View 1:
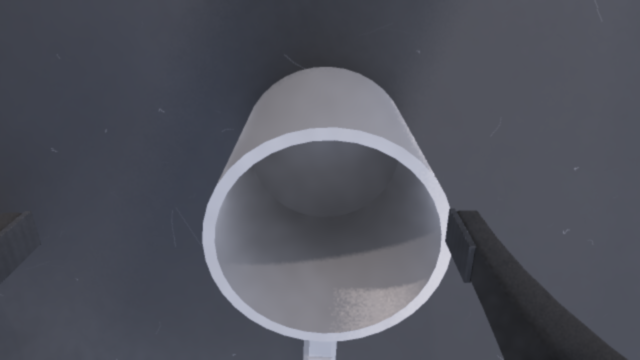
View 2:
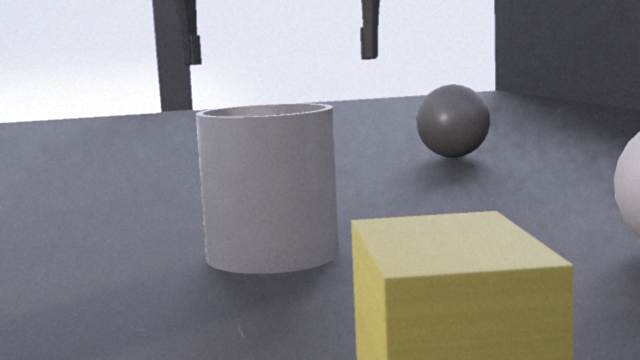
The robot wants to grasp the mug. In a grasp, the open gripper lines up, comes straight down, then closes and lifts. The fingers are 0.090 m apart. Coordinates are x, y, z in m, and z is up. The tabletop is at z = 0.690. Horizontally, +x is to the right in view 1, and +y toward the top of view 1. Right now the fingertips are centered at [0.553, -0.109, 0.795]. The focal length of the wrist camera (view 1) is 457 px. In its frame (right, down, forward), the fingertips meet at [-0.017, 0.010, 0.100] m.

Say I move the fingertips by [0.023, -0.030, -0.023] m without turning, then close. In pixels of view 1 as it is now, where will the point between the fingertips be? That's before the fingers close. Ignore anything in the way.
[338, 272]

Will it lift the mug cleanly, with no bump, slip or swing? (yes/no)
no
